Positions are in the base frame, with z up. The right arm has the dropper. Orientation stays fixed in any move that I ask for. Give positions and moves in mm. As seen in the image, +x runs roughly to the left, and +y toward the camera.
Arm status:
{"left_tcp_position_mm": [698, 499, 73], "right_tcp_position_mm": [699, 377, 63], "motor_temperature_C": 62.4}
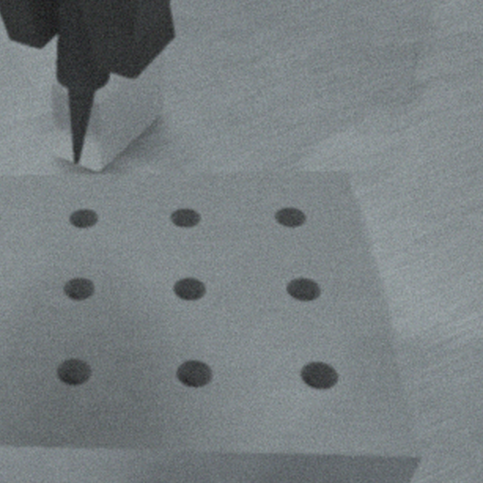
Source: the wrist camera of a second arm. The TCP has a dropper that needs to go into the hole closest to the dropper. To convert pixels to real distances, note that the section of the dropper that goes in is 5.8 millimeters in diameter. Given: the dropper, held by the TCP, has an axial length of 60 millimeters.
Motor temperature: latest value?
62.4 C
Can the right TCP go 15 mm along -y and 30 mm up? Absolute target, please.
[699, 362, 93]
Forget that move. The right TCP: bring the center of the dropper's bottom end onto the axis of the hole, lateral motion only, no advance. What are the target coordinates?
[698, 377, 63]
